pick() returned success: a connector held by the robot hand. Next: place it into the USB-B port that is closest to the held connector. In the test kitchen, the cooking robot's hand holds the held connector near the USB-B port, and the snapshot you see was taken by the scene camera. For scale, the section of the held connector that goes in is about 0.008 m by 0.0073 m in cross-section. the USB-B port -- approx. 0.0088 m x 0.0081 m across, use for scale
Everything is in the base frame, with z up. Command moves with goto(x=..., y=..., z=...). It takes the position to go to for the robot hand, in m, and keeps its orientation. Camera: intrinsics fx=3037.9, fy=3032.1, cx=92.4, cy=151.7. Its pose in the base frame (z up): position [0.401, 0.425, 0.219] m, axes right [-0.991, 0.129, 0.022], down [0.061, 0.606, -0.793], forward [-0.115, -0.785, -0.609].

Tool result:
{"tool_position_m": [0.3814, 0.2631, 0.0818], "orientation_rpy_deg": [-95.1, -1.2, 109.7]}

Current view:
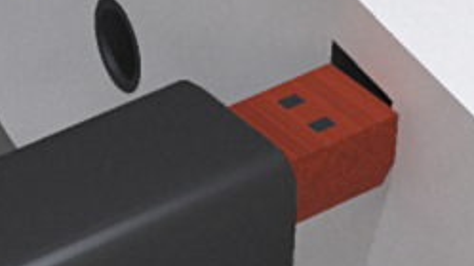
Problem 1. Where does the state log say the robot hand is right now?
[0.3814, 0.2631, 0.0818]

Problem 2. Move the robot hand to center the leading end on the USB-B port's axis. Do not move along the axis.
goto(x=0.3820, y=0.2613, z=0.0816)
